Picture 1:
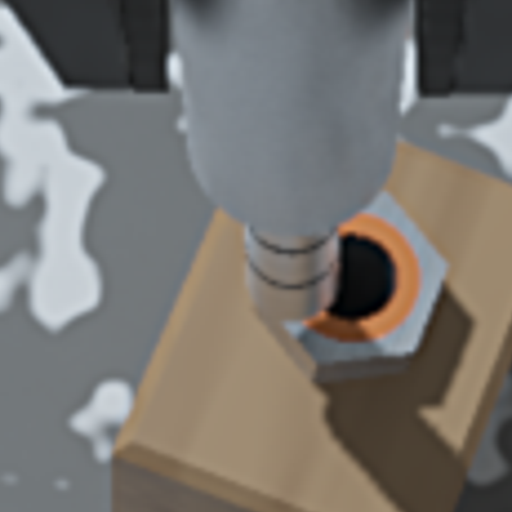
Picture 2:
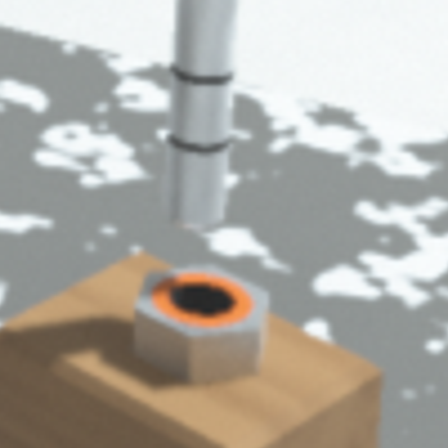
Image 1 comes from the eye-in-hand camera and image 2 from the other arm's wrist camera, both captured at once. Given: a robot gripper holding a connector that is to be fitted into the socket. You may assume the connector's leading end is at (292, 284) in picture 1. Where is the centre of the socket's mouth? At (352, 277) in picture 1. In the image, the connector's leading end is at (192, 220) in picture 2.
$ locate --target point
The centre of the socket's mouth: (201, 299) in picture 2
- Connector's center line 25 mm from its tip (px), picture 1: (292, 165)
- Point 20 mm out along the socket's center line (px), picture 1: (375, 189)
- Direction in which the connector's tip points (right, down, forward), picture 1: [-0.09, 0.29, 0.95]
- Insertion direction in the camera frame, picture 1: [-0.15, 0.28, 0.95]
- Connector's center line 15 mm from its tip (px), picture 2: (201, 87)
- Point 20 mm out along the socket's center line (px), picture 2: (208, 124)
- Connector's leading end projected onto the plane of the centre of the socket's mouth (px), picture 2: (190, 272)
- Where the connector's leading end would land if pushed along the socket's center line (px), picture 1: (287, 309)
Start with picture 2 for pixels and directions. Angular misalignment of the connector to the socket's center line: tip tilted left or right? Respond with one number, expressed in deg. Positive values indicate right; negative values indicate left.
-1.4
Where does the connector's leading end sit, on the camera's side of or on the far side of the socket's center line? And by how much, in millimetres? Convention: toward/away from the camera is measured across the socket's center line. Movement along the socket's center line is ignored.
5.3 mm to the far side
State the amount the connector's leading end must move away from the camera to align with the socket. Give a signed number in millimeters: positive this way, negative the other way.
-5.3
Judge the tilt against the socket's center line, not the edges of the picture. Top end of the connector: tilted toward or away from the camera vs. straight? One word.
away
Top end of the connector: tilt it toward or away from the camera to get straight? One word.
toward
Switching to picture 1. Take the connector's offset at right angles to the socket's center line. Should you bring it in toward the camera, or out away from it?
Out away from it
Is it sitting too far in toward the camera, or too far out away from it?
Too far in toward the camera
